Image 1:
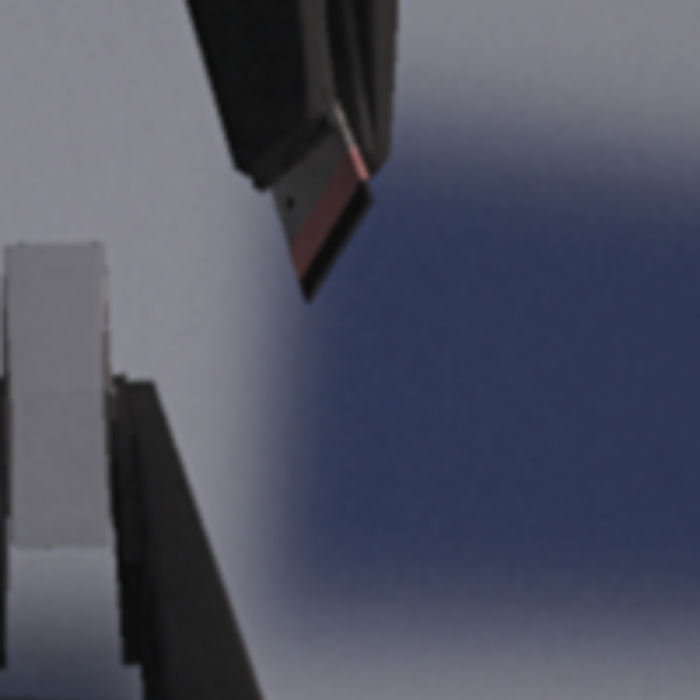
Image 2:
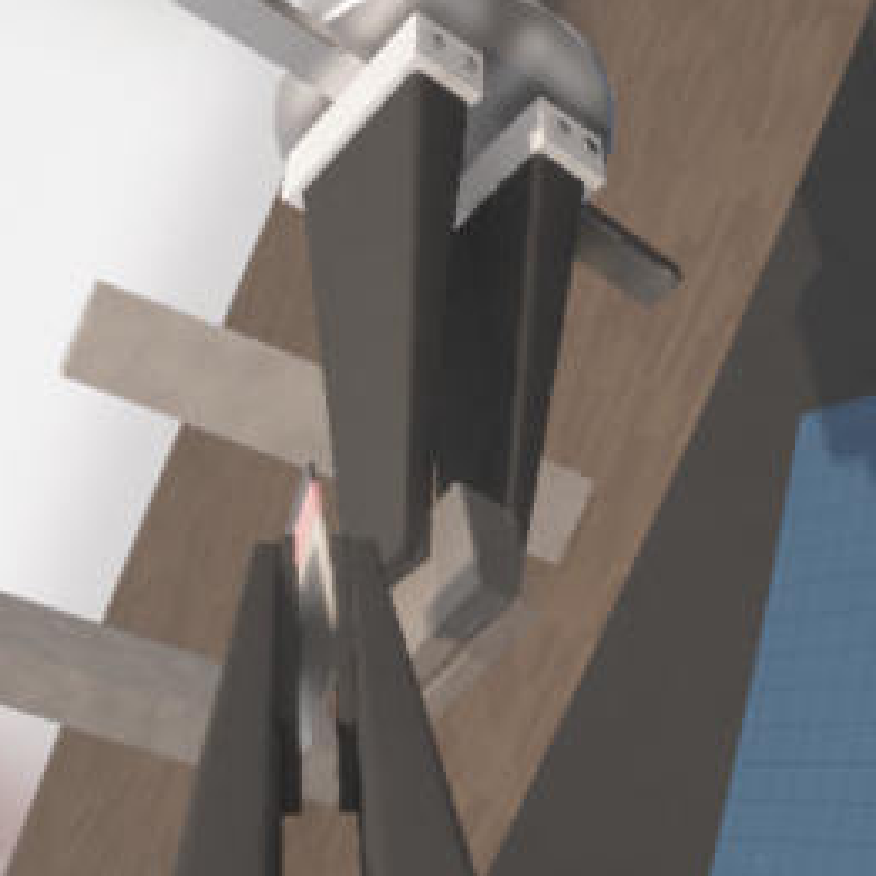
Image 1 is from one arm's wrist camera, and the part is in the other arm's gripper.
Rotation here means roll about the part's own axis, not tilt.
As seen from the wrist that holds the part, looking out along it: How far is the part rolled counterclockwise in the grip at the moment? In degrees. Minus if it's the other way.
-15.1
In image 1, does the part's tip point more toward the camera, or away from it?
Toward
